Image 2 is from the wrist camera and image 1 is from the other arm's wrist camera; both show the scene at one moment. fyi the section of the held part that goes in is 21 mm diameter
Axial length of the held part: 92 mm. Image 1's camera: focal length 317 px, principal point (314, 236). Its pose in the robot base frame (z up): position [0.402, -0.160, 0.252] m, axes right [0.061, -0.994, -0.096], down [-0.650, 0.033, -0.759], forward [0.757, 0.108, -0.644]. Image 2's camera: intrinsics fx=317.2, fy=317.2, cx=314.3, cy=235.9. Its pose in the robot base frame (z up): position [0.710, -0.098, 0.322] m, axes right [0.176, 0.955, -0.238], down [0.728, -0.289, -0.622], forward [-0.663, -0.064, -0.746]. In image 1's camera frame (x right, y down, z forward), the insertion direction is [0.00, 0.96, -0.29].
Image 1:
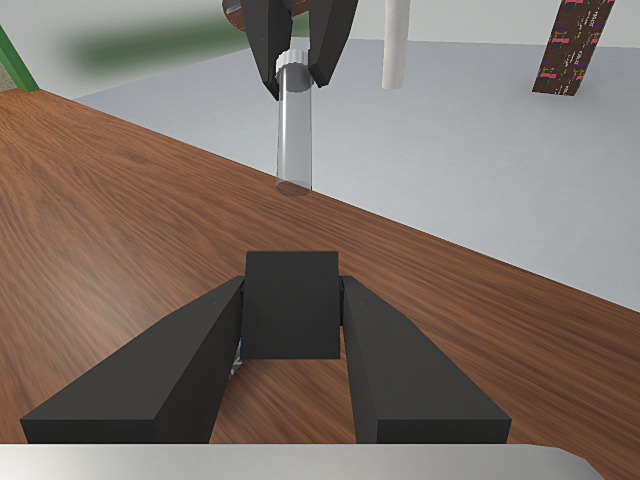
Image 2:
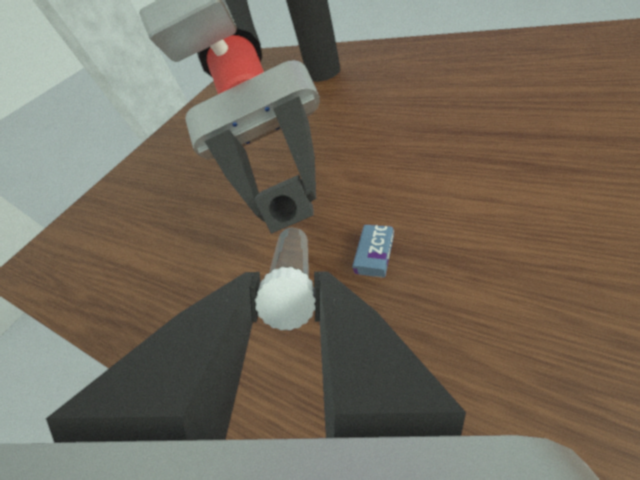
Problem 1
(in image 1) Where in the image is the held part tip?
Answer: (294, 189)

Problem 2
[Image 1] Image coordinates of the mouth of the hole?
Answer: (297, 259)

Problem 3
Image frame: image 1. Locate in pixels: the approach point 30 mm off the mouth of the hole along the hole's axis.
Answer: (298, 202)

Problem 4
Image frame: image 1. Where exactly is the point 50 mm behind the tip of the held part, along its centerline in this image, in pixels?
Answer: (295, 117)

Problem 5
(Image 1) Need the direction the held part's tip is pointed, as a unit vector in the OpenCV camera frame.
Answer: [0.01, 0.95, -0.30]

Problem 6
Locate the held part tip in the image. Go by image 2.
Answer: (292, 241)

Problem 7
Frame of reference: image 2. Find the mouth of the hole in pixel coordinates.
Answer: (282, 209)

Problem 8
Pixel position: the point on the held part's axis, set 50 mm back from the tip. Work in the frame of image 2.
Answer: (289, 268)

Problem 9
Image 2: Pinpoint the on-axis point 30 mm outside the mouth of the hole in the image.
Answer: (279, 216)

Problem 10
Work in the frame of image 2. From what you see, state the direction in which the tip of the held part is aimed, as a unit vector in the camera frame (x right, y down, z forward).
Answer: [-0.03, -0.28, 0.96]

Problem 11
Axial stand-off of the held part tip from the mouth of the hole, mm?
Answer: 45 mm

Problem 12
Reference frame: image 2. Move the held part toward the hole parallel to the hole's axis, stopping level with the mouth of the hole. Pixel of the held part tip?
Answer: (295, 225)

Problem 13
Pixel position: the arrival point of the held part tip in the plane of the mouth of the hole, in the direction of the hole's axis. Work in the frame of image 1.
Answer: (292, 266)

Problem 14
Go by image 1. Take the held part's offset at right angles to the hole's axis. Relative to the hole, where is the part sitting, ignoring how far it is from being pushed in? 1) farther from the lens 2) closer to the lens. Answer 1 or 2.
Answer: 1

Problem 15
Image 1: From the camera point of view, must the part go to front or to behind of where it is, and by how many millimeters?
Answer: To front, 17 mm

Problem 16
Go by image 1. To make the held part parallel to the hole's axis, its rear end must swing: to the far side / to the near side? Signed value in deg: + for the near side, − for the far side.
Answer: 0.4

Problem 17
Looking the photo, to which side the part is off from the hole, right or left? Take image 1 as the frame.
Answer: Left

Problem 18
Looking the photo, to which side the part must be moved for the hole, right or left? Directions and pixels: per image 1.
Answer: Right
